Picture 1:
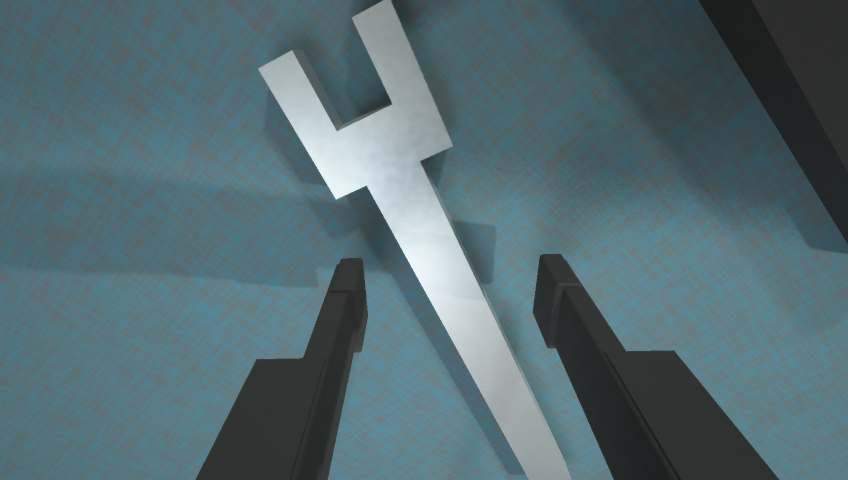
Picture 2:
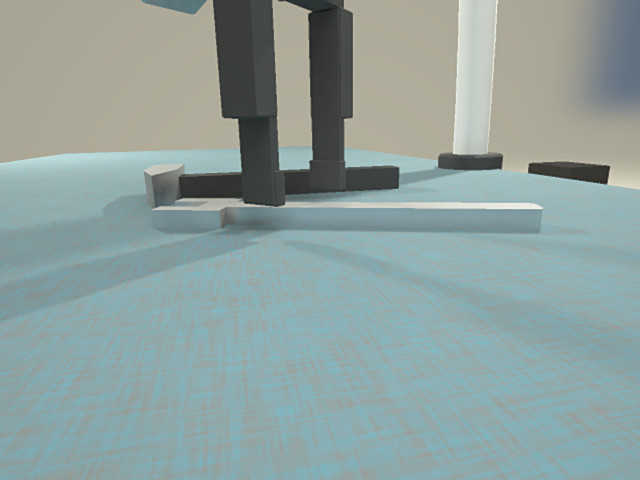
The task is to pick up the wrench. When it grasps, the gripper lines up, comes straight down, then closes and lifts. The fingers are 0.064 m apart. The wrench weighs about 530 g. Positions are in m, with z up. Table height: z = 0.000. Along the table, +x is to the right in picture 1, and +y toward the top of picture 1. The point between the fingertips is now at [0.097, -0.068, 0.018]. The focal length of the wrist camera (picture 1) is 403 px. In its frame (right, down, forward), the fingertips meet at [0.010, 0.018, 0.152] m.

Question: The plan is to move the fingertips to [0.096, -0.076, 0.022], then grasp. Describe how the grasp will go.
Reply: The fingers miss it, and close on air.

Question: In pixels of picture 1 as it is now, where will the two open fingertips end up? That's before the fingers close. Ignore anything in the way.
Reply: [363, 312] and [533, 308]

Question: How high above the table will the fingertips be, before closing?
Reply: 0.022 m

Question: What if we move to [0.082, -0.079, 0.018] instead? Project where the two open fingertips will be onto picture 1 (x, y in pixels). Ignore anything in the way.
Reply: [329, 313] and [493, 309]
